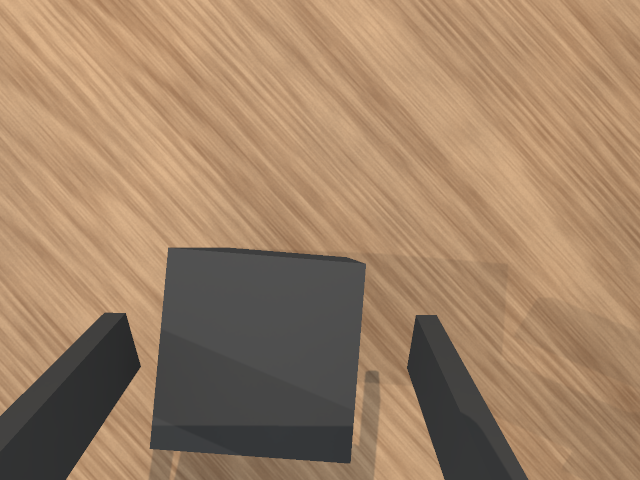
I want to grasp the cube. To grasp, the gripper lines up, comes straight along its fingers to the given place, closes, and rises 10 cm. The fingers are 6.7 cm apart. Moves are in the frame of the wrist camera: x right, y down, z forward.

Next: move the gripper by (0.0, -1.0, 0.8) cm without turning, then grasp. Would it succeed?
Yes.

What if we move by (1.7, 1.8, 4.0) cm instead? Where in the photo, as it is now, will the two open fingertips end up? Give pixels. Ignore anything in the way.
(244, 353) and (424, 354)

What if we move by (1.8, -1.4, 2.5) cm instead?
(237, 269) and (442, 271)

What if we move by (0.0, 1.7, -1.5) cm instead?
(90, 447) and (431, 448)

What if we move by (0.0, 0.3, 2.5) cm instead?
(181, 321) and (387, 322)

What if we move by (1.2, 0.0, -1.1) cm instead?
(162, 354) and (481, 355)
